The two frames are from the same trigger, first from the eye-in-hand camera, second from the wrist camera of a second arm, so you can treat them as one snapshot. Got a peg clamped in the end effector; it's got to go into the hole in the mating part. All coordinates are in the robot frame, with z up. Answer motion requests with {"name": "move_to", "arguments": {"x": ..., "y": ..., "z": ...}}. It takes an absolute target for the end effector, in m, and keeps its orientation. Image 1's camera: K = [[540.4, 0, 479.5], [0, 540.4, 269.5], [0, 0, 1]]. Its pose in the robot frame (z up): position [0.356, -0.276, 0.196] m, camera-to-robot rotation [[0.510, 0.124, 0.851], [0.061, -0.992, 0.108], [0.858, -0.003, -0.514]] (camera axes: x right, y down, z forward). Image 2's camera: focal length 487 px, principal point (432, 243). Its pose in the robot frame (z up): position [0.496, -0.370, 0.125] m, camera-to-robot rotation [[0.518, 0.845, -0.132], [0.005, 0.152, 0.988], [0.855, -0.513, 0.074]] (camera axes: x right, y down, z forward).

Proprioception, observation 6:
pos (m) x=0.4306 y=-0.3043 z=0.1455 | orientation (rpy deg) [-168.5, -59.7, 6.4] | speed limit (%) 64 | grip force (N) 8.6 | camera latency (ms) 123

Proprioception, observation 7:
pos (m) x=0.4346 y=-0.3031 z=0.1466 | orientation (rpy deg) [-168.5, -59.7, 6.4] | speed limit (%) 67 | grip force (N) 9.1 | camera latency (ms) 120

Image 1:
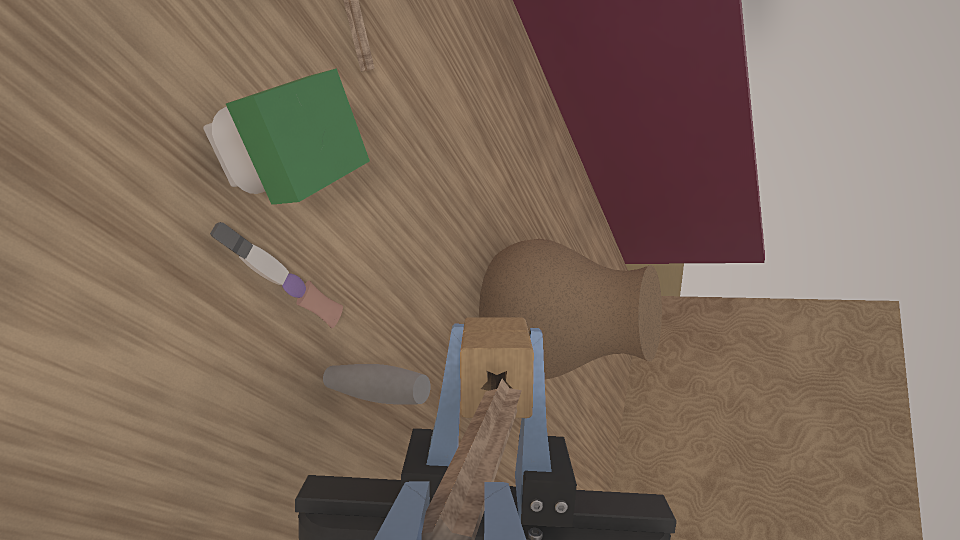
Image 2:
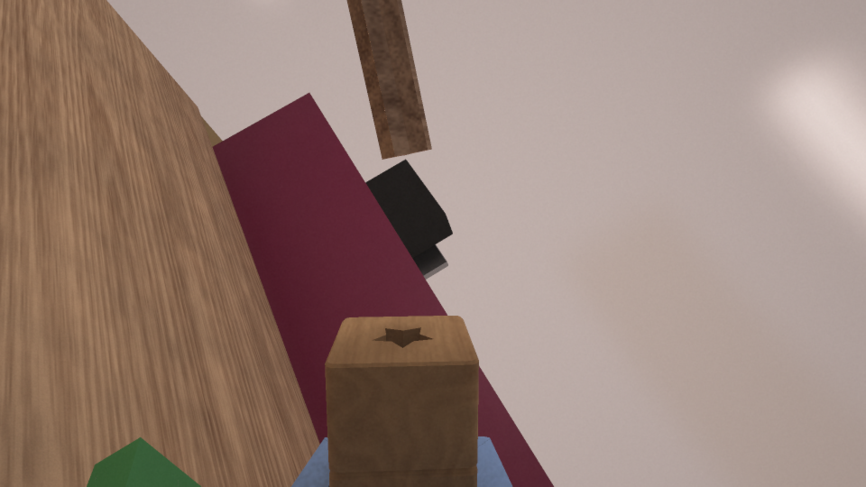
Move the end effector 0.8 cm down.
{"name": "move_to", "arguments": {"x": 0.4346, "y": -0.3031, "z": 0.1386}}
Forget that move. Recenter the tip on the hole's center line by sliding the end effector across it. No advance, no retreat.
{"name": "move_to", "arguments": {"x": 0.4366, "y": -0.3117, "z": 0.1447}}
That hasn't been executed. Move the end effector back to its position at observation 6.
{"name": "move_to", "arguments": {"x": 0.4306, "y": -0.3043, "z": 0.1455}}
